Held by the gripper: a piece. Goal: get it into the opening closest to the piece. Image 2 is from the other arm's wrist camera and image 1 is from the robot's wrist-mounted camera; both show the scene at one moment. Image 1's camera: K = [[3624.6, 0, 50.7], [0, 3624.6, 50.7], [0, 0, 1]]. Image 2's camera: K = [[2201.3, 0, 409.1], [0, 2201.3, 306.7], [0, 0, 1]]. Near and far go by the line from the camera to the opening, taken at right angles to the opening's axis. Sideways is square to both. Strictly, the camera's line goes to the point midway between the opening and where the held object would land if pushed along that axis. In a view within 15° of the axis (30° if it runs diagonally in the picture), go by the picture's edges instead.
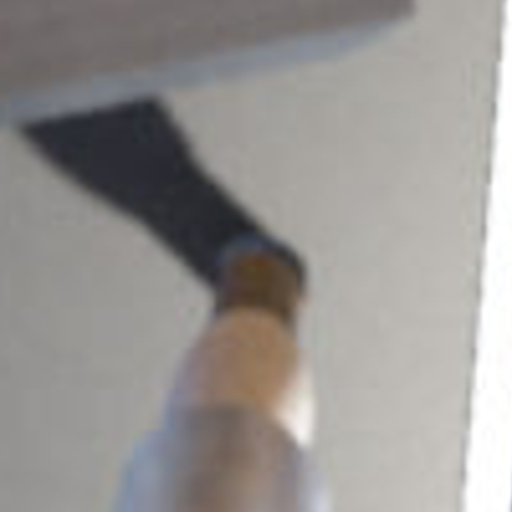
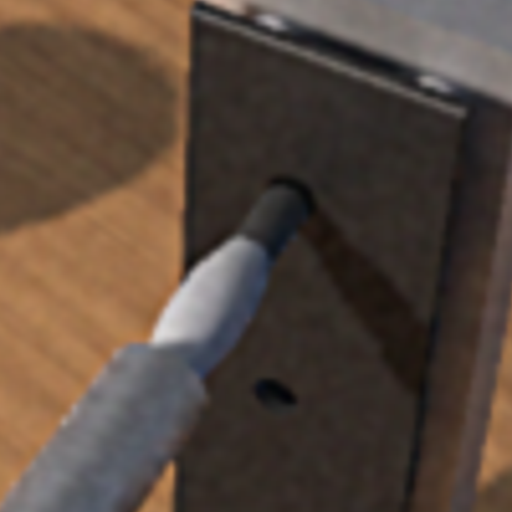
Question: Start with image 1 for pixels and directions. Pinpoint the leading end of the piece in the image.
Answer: (259, 292)
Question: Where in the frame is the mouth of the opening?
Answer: (259, 282)
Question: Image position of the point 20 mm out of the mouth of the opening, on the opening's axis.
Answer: (261, 412)
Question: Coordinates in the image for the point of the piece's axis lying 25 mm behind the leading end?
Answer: (226, 479)
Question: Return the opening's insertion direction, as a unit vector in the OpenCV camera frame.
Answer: [0.05, -0.25, 0.97]
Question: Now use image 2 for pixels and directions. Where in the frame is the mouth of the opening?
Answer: (292, 197)
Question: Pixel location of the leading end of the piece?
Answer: (285, 205)
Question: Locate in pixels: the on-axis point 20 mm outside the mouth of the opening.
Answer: (189, 326)
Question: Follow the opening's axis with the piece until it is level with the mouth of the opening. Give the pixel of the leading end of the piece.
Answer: (292, 197)
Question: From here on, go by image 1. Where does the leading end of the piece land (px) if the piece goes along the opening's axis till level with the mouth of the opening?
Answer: (259, 283)
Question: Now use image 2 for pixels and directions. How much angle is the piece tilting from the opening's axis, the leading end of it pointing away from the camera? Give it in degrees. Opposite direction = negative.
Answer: 4
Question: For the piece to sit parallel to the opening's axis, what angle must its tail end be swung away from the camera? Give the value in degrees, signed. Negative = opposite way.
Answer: 4
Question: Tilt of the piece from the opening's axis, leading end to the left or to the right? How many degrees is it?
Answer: Left, 2°
